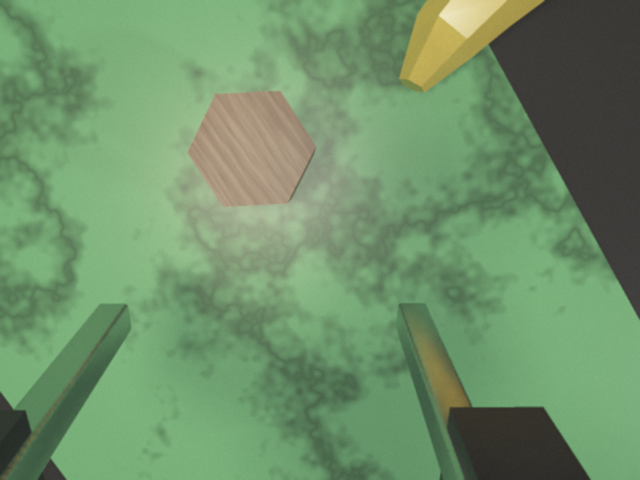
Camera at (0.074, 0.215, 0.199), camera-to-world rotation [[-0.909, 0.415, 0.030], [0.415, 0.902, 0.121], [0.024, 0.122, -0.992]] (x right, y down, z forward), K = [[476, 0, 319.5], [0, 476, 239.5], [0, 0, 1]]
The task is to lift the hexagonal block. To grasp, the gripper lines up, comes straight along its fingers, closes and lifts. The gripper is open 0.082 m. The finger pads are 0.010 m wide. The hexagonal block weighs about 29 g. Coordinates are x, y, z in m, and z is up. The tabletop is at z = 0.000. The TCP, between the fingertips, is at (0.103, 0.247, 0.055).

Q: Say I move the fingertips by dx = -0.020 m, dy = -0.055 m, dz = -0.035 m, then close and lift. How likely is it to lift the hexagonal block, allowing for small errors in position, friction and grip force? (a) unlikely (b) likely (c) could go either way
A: b

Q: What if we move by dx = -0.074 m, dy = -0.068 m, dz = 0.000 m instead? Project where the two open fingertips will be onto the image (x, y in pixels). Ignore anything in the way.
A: (254, 1) and (537, 5)

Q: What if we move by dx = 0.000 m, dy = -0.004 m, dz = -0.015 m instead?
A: (142, 293) and (383, 293)

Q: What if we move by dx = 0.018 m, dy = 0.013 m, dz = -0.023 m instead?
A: (128, 350) and (354, 349)
